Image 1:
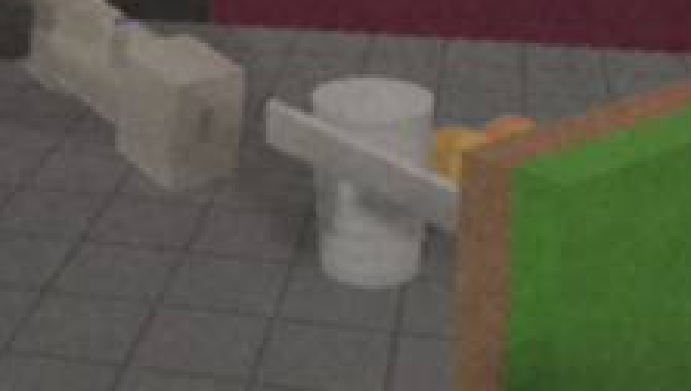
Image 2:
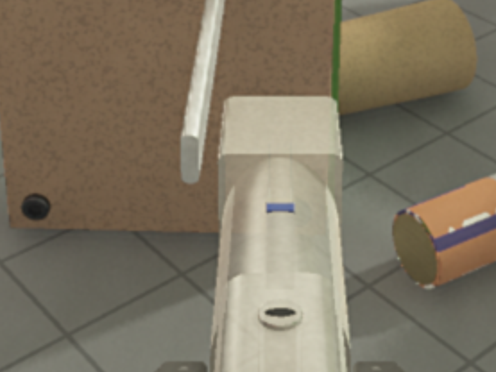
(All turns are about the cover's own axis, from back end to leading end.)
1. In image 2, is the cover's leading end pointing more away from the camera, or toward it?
Away
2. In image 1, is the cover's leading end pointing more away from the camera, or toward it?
Toward
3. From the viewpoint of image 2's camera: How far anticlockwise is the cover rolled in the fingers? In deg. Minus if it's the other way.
0
